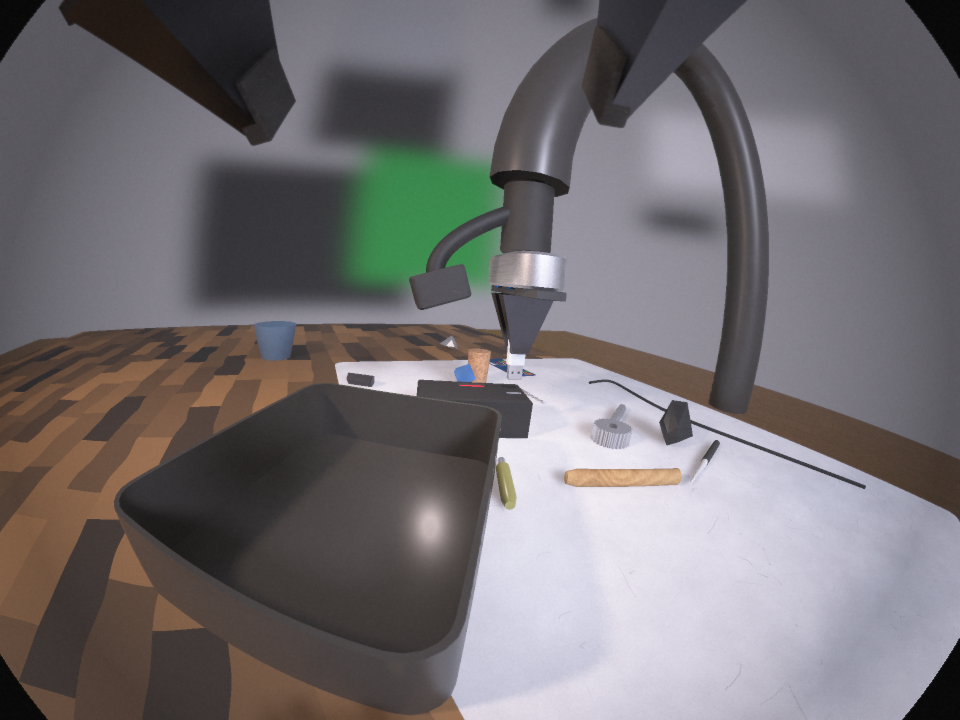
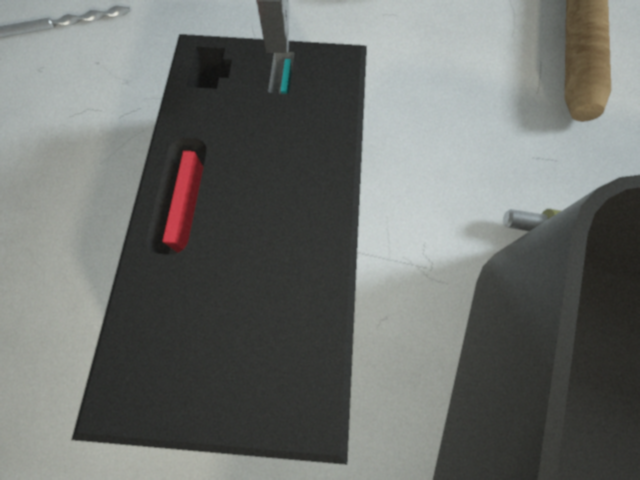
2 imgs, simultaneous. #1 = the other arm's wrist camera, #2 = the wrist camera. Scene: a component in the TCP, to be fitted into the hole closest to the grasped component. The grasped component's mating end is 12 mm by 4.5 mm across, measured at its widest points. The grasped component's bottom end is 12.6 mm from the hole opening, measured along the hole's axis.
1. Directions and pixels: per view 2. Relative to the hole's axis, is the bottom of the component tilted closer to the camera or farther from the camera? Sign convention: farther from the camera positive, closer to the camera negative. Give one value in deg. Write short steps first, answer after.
If it were straight, the component would be seen about 49° from end-on
It's seen about 47° from end-on
Its back end leans 49 - 47 = 2° closer to the camera, so its bottom points farther from the camera
Answer: +2
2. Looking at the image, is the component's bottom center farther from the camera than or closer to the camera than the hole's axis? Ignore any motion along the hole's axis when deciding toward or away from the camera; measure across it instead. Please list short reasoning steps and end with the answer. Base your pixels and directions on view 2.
View 2: bottom at (277,29), hole at (281,71)
View 1: bottom at (514,378), hole at (513,392)
Let g be the gap along the axis, d the offset away from view 2's camera, and s the offset to the right in view 2
s ≈ 0.3 mm
In view 2 it looks 7.7 mm out along the axis: 0.69 g + 0.72 d = 7.7
In view 1 it looks -1.1 mm across the axis (right is positive): 0.88 d + 0.47 s = -1.1
Solving: g = 12.6 mm, d = -1.4 mm
Answer: closer
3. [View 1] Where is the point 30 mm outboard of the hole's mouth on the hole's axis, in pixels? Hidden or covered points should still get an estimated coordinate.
(517,358)
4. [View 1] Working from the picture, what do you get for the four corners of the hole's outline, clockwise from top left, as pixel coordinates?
(505,391), (520,392), (521,394), (507,393)
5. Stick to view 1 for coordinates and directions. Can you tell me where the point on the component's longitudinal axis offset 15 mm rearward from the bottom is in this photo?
(515,360)
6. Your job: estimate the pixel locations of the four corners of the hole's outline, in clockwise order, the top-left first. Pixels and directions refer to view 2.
(274,51), (294,52), (289,93), (268,92)
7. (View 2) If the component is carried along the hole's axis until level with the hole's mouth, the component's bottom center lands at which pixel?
(283,76)
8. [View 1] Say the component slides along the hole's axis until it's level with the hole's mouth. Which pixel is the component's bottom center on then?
(512,393)
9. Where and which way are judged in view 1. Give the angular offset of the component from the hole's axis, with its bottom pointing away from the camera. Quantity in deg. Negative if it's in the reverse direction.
0
